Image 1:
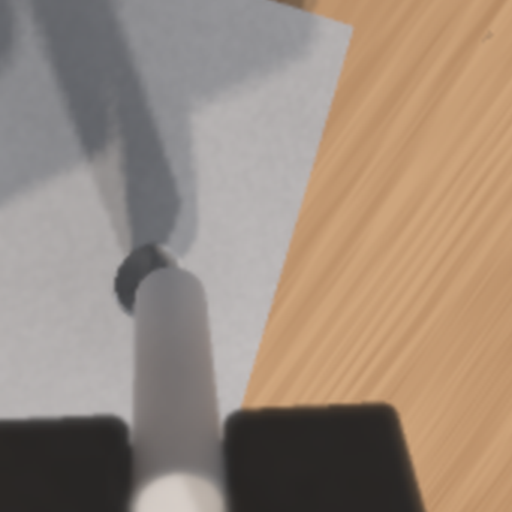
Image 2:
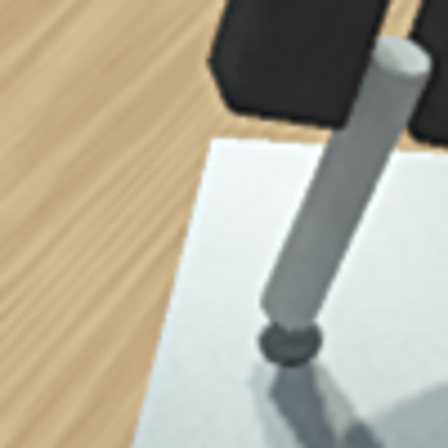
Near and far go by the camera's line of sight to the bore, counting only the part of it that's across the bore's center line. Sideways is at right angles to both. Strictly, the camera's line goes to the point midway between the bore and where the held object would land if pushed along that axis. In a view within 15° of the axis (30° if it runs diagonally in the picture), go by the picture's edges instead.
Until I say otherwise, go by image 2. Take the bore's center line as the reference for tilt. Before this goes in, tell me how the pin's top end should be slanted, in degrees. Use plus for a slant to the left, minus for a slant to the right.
+23°
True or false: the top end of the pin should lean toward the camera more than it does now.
True
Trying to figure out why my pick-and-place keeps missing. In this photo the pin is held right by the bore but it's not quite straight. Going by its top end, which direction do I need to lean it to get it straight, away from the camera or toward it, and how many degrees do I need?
Toward the camera, 6°
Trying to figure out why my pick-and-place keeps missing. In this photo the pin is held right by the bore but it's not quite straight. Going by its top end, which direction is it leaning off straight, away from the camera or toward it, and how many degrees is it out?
Away from the camera, 6°
